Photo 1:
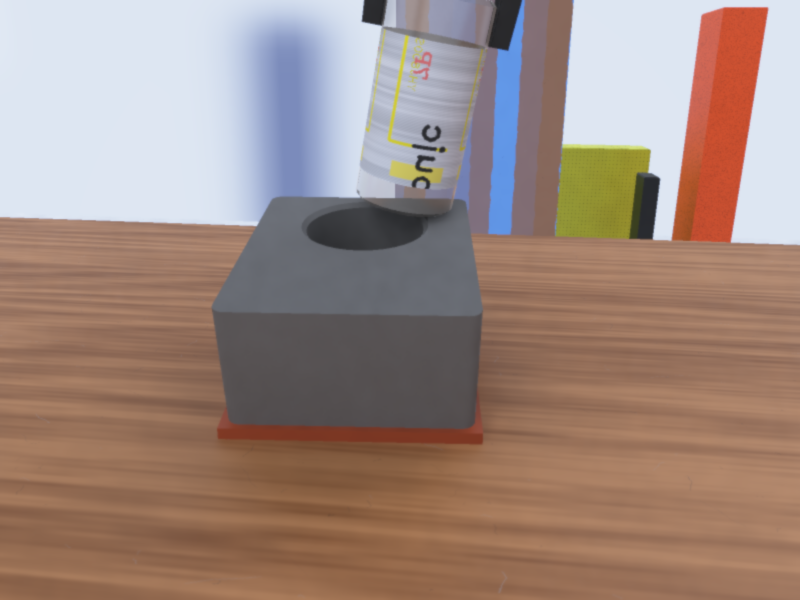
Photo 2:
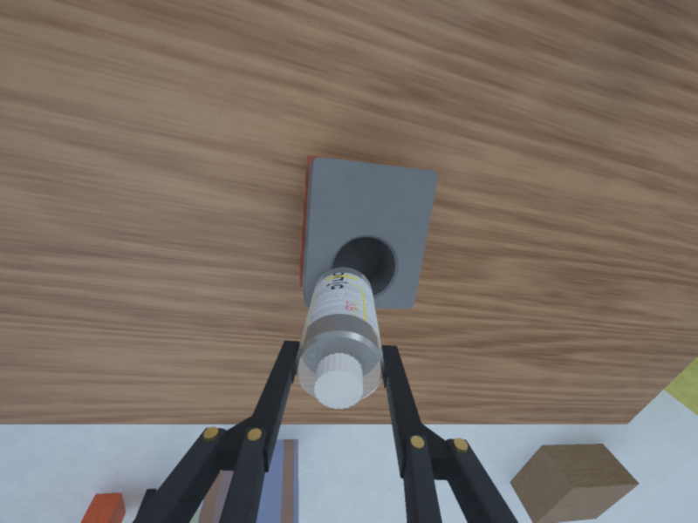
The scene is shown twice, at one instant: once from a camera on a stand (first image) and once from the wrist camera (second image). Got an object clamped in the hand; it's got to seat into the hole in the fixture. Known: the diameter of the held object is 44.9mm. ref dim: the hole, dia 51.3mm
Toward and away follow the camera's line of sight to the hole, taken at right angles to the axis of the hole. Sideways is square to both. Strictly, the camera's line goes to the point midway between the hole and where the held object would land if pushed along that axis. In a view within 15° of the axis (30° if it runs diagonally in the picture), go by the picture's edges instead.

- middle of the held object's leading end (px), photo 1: x=403, y=201
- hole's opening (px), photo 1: x=365, y=224
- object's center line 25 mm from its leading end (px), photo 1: x=413, y=147
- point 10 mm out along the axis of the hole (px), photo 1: x=364, y=202
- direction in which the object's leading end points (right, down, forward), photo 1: [-0.18, 0.89, 0.42]
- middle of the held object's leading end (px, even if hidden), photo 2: x=343, y=293
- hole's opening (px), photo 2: x=365, y=269
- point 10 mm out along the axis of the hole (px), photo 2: x=368, y=273
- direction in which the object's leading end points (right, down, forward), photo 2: [0.01, -0.35, 0.94]
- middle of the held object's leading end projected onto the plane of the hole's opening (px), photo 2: x=342, y=291
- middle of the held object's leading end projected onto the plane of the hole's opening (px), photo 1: x=403, y=209
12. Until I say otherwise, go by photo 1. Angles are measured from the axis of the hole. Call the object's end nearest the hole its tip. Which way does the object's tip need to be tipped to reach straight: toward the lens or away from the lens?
Away from the lens, by 3°.
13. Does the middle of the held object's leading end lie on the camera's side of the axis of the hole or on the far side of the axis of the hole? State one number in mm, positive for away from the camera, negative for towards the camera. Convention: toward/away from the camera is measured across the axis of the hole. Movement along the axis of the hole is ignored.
18.1
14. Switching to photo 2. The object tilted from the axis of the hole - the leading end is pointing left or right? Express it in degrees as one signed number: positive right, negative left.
10
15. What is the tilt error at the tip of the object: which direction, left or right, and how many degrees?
Right, 10°
